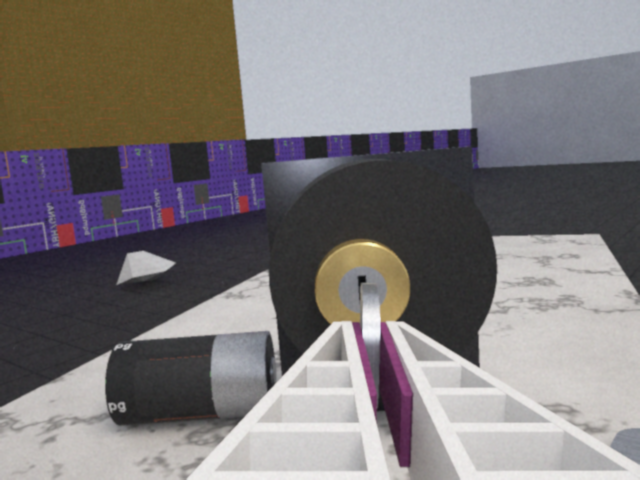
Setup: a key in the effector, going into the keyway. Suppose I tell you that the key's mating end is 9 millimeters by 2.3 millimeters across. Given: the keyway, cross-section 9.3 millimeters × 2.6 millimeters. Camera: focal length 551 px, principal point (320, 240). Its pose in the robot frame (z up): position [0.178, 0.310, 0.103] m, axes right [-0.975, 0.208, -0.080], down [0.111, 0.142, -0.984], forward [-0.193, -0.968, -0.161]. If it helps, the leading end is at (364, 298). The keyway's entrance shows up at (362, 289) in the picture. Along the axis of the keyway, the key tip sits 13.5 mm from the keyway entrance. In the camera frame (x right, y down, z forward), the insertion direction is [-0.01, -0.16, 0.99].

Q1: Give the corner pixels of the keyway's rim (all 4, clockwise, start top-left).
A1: (357, 275), (365, 275), (367, 304), (359, 304)

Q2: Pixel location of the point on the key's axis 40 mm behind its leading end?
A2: (369, 349)

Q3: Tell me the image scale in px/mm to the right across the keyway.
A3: 3.2

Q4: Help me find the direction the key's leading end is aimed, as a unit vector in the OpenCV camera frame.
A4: [0.05, -0.16, 0.99]

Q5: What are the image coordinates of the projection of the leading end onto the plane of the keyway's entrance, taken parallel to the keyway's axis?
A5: (360, 287)

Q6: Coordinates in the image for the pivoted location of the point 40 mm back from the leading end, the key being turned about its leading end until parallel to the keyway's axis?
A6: (381, 348)

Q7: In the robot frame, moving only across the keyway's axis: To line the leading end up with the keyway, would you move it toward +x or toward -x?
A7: -x

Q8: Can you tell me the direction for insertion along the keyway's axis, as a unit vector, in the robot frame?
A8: [-0.20, -0.98, 0.00]

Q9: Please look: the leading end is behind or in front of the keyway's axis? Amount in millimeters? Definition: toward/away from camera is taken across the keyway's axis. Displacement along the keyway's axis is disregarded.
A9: in front, 1 mm

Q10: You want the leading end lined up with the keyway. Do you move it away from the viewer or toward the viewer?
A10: away

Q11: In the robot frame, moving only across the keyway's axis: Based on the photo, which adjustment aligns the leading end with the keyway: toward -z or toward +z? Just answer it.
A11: -z

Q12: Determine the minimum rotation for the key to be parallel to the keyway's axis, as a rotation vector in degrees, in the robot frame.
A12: [0, 0, 4]

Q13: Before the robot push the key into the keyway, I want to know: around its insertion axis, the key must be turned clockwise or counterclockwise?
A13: Counterclockwise

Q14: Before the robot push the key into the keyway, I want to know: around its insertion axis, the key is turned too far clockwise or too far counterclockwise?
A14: Too far clockwise

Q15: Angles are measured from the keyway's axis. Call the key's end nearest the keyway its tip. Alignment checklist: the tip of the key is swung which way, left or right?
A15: right

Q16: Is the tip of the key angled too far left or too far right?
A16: Too far right
